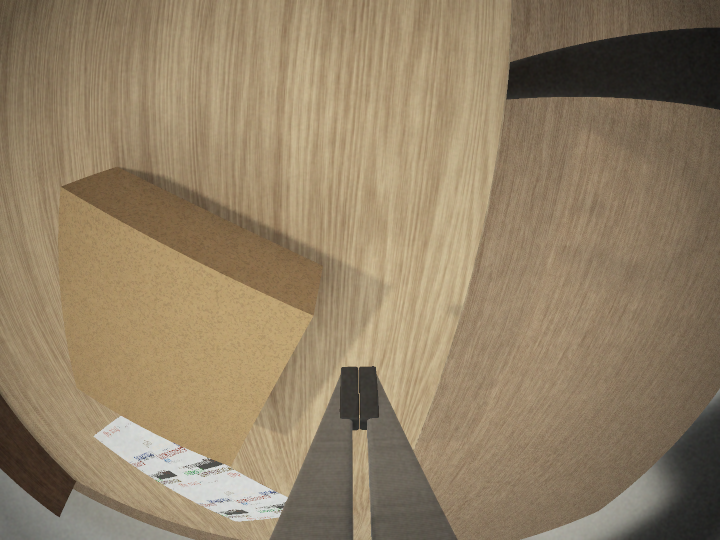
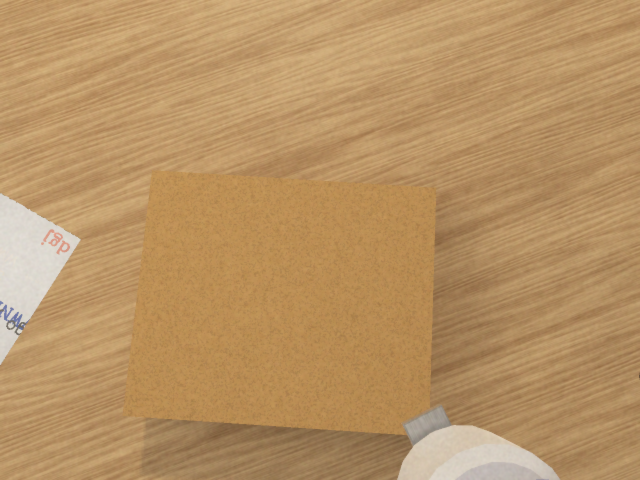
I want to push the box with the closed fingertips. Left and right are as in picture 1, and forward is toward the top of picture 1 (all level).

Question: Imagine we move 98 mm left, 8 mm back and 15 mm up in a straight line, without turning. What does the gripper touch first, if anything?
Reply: Nothing
